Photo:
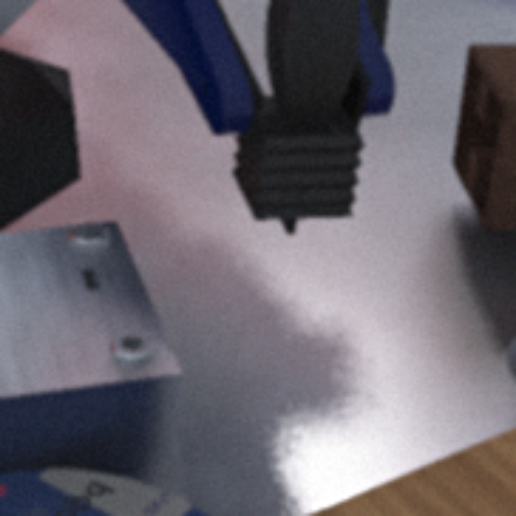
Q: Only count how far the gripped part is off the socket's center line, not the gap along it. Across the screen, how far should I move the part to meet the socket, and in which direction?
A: 29.2 mm to the left
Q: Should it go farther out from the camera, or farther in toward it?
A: Farther in toward the camera, 16.2 mm.
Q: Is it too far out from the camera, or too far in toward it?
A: Too far out from the camera, 16.2 mm.
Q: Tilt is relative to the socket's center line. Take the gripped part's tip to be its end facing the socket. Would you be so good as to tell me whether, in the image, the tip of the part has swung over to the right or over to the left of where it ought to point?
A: It has swung 3° over to the left.
